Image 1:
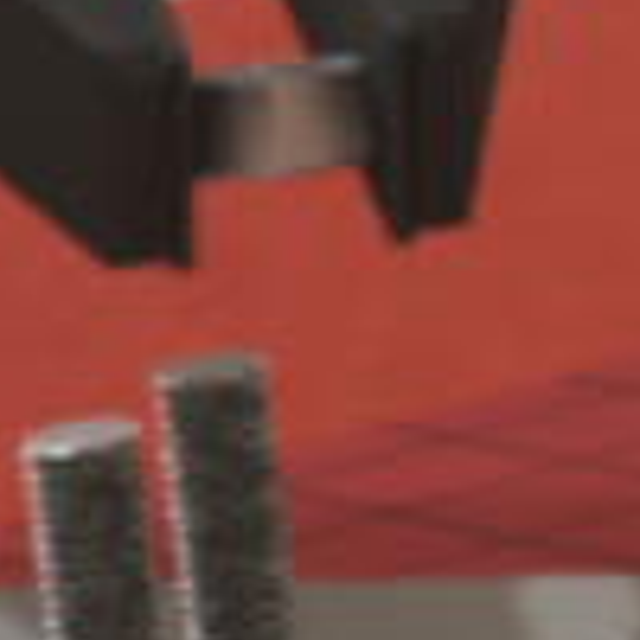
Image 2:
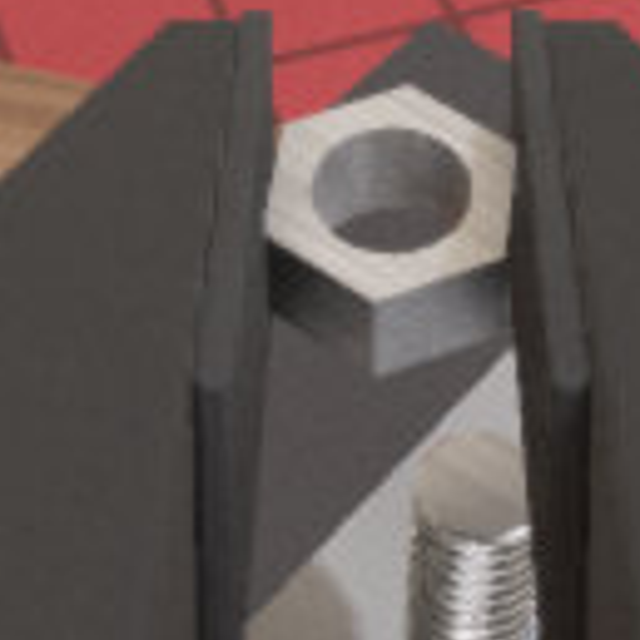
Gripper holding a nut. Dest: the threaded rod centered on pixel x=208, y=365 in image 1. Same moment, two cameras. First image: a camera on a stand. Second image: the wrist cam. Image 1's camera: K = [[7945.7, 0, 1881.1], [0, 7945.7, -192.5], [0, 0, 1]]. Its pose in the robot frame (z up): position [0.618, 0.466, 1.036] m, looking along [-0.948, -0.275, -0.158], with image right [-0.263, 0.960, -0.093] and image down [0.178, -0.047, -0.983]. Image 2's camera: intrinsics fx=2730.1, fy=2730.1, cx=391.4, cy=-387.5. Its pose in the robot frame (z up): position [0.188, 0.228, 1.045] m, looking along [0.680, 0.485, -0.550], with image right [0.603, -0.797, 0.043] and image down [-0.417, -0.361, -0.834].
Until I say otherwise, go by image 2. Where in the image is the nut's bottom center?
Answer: (391, 270)
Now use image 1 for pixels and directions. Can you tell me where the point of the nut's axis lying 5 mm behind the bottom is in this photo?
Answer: (266, 72)
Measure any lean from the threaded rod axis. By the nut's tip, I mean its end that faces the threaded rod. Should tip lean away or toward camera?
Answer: away
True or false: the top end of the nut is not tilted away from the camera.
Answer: False
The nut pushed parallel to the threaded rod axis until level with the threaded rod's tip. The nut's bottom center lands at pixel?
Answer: (300, 359)
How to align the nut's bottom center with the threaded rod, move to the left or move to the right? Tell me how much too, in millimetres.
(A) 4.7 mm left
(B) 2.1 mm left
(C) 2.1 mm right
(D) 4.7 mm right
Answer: A
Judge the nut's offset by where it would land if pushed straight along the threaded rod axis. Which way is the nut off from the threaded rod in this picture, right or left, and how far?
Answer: Right, 4.7 mm
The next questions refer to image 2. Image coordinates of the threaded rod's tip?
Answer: (483, 483)
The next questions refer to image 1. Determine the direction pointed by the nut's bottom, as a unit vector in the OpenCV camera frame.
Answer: [0.08, 0.99, 0.06]
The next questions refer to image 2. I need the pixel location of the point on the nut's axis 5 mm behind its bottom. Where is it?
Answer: (391, 190)
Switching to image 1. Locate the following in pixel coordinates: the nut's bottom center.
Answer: (275, 168)
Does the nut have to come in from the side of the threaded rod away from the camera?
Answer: No
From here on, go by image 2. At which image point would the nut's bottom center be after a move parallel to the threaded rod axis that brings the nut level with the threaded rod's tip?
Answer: (381, 435)
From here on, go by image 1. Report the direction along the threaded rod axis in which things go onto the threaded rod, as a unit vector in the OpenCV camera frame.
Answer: [0.09, 0.98, 0.16]
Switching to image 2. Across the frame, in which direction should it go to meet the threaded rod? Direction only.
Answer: right
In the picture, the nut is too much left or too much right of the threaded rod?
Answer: Too much left
